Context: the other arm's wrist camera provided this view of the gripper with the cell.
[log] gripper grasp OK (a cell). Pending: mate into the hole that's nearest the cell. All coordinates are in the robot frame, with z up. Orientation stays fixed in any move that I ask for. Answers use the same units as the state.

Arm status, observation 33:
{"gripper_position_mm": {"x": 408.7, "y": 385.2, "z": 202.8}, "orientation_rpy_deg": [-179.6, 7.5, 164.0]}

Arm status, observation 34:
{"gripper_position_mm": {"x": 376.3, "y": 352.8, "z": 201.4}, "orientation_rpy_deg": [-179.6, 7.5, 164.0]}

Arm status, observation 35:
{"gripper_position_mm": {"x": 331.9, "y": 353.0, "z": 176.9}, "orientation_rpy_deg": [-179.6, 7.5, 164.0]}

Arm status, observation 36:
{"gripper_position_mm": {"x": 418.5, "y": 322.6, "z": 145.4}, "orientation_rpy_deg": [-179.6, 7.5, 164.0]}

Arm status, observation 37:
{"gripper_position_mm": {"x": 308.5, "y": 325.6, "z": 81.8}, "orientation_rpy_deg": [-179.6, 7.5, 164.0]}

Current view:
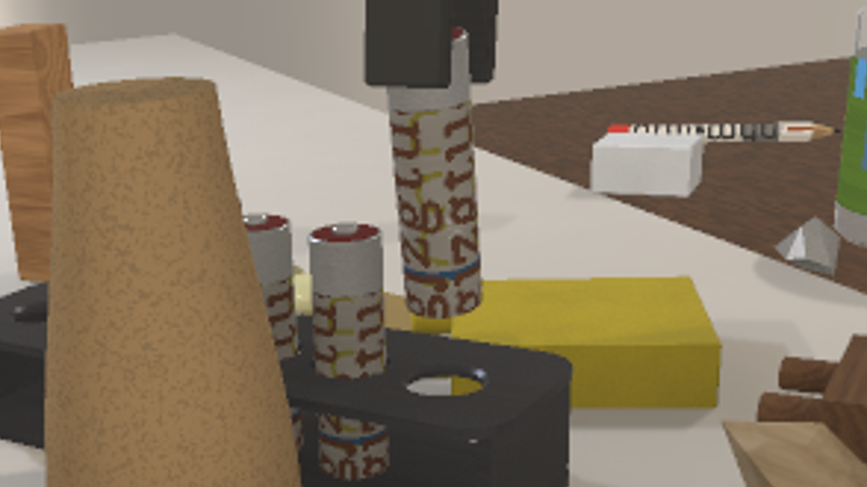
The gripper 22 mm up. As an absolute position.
{"x": 308.5, "y": 325.6, "z": 103.8}
